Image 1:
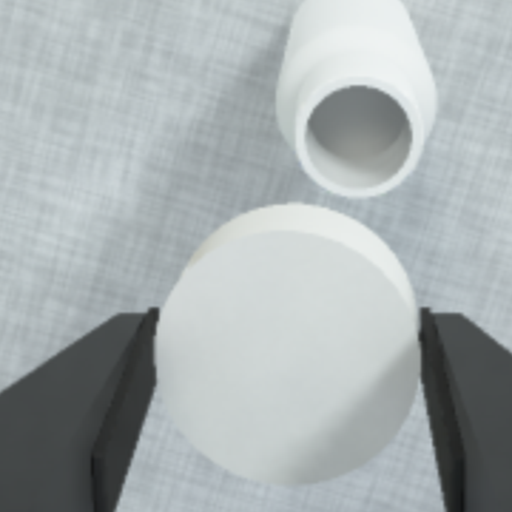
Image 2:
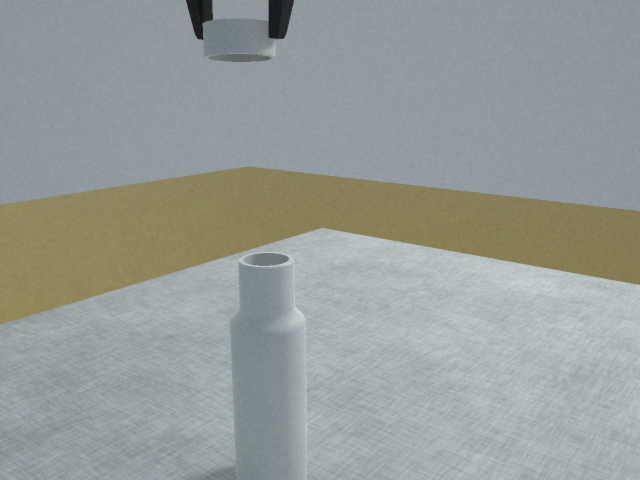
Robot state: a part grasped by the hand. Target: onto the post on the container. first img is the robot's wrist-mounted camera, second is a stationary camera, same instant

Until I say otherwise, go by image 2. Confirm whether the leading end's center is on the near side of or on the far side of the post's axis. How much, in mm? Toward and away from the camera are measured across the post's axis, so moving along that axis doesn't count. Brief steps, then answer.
Image 2: leading end at [240, 58], post at [266, 259]
Image 1: leading end at [294, 321], post at [358, 137]
Let g be the gap along the axis, d the offset away from image 2's camera, and s the offset to the right in image 2
s ≈ -7.4 mm
In image 2 it looks 72.6 mm out along the axis: 0.96 g + 0.28 d = 72.6
In image 1 it looks 18.8 mm out along the axis: 0.25 g - 0.89 d - 0.38 s = 18.8
Solving: g = 74.7 mm, d = 3.0 mm
Answer: far side, 3.0 mm
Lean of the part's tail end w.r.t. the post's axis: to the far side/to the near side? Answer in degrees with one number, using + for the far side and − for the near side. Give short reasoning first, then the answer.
If it were straight, the part would be seen about 92° from end-on
It's seen about 97° from end-on
Its tail end leans 97 - 92 = 5° to the far side, so its leading end points to the near side
Answer: +5
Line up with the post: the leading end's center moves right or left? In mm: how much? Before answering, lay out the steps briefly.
Leading end at [240, 58], post at [266, 259]
Gap along the axis ≈ 74.8 mm
Pushed straight on, it lands at [247, 257]
Its miss has a component of 19.1 px left
Scale that way ≈ 2.58 px/mm
Offset = 19.1 / 2.58 = 7.4 mm
Answer: right, 7.4 mm
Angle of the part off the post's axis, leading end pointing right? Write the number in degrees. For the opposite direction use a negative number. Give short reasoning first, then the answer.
Leading end at [240, 58]
10 mm back along its center line: [239, 29]
If it were straight, that would be at [239, 28]
The difference has a component of 0.1 px right
At about 2.83 px/mm, that's 0.1 / 2.83 = 0.0 mm
Its tail end leans asin(0.0 / 10) = 0° that way
Answer: 0
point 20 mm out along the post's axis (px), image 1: [360, 171]
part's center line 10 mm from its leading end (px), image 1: [287, 355]
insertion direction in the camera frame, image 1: [0.04, -0.25, 0.97]
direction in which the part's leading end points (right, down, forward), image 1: [0.08, -0.17, 0.98]
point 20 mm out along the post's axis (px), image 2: [264, 208]
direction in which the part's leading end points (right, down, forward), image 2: [0.01, 0.99, 0.17]
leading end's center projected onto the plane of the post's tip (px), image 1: [310, 142]
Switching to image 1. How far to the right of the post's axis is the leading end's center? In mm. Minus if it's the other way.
-7.9
